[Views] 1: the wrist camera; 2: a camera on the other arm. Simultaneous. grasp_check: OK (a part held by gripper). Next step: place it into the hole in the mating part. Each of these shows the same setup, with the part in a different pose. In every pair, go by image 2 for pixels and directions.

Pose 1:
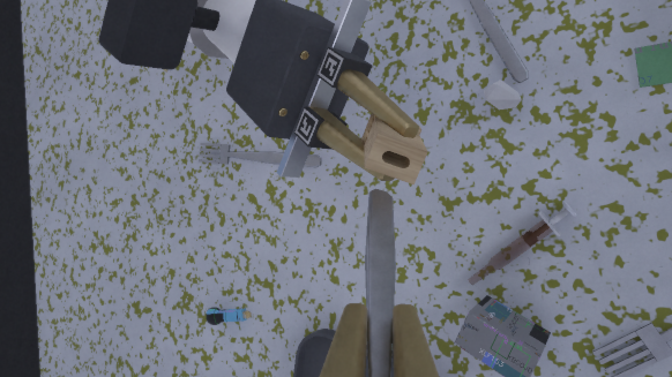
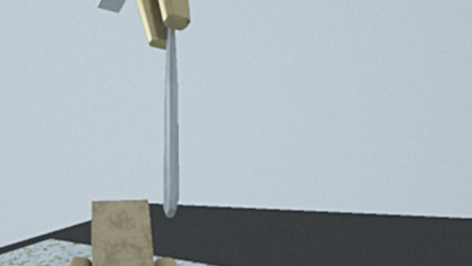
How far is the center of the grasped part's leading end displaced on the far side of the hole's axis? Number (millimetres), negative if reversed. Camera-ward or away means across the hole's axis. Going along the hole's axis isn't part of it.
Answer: 1
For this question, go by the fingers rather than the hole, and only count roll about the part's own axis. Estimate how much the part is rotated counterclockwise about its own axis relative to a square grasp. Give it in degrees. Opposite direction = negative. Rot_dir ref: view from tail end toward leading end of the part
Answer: -18
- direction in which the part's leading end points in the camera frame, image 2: [-0.06, 0.80, -0.60]

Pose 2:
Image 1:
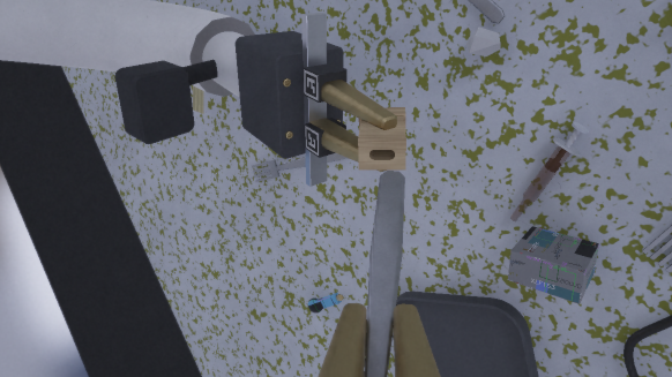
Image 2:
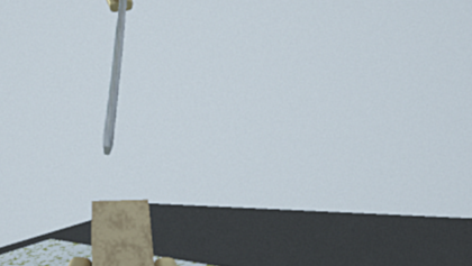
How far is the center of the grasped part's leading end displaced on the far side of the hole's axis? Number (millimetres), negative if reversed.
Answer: 4
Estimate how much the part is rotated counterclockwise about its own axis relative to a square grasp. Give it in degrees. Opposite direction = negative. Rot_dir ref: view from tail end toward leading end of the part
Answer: 0
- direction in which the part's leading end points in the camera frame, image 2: [-0.07, 0.83, -0.55]
